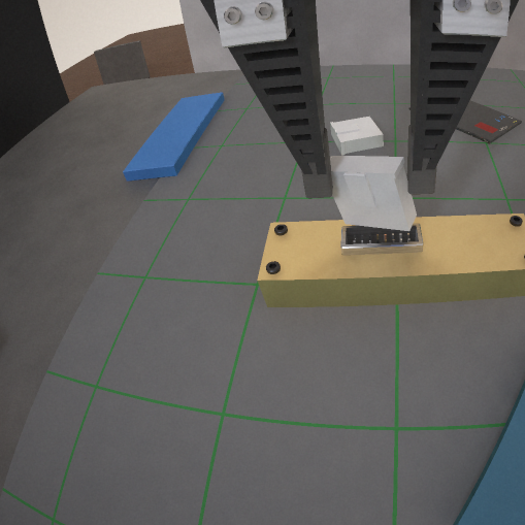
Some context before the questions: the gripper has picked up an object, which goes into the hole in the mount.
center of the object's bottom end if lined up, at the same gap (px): (381, 225)
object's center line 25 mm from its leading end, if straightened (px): (379, 165)
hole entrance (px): (381, 234)
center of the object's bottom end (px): (380, 220)
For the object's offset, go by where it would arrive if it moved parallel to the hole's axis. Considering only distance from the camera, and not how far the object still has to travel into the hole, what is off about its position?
It is too far from the camera
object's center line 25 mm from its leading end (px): (362, 168)
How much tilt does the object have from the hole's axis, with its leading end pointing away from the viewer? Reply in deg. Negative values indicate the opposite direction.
1.8
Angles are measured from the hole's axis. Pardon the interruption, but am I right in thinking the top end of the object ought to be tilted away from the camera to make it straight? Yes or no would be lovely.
Yes
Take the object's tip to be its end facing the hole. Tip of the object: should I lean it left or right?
Left.
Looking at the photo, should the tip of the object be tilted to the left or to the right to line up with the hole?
To the left.
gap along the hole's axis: 4.6 mm
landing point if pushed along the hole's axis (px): (380, 228)
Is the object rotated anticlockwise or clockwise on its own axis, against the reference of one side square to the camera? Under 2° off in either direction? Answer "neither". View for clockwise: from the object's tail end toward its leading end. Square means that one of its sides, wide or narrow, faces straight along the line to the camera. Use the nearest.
clockwise
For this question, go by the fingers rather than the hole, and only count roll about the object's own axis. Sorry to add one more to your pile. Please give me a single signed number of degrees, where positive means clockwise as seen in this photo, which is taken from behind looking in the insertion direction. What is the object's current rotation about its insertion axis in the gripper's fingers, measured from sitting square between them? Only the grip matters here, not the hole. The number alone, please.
24.9
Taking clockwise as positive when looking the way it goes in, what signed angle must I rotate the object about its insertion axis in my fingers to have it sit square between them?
-24.9°
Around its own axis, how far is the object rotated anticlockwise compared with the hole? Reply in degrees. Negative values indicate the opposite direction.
-25.1
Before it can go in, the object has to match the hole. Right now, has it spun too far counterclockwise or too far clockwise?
clockwise
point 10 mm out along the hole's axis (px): (381, 214)
